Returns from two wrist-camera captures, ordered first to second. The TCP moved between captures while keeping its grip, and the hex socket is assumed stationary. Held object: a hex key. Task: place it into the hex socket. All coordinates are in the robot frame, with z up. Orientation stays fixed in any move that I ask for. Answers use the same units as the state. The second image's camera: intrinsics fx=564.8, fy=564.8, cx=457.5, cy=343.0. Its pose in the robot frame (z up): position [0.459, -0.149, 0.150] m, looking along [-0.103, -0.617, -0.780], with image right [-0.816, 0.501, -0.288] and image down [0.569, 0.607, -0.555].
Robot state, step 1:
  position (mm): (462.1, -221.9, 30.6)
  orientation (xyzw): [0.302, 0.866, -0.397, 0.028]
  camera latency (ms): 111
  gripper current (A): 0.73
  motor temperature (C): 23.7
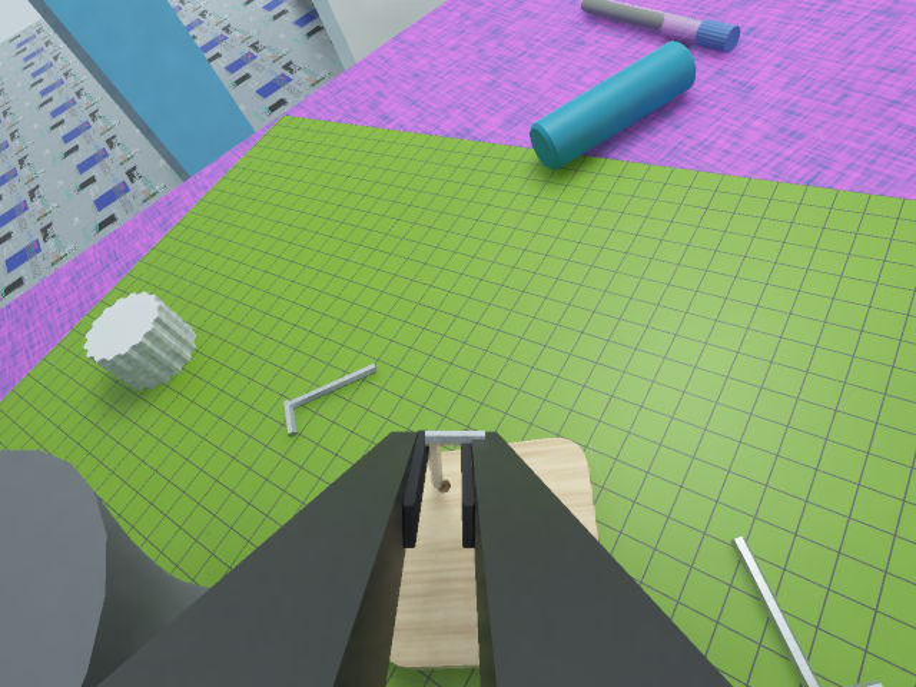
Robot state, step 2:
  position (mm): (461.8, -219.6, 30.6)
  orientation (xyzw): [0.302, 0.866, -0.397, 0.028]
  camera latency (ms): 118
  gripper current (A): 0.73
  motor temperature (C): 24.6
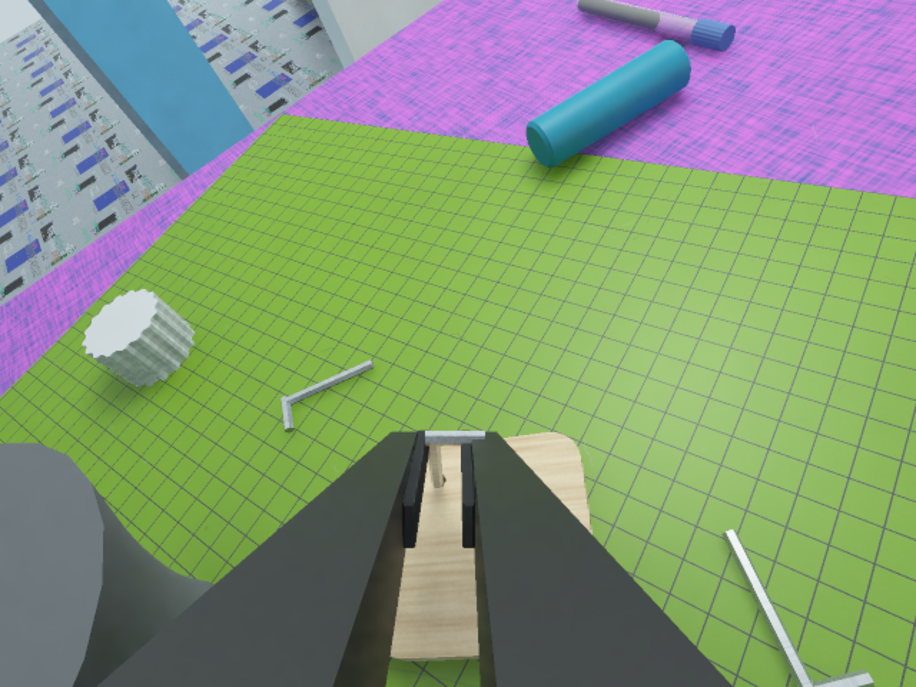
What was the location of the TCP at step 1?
(462.1, -221.9, 30.6)
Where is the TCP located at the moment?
(461.8, -219.6, 30.6)
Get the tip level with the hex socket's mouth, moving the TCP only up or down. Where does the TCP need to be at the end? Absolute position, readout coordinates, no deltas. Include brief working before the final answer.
Now at (461.8, -219.6, 30.6)
Move by (0.0, 0.0, -2.2)
x: 461.8 + 0.0 = 461.8
y: -219.6 + 0.0 = -219.6
z: 30.6 - 2.2 = 28.4
So: (461.8, -219.6, 28.4)
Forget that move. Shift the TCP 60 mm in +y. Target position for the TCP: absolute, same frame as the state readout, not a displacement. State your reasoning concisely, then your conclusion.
Now at (461.8, -219.6, 30.6)
Move by (0.0, 60.0, 0.0)
x: 461.8 + 0.0 = 461.8
y: -219.6 + 60.0 = -159.6
z: 30.6 + 0.0 = 30.6
So: (461.8, -159.6, 30.6)
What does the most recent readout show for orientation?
[0.302, 0.866, -0.397, 0.028]
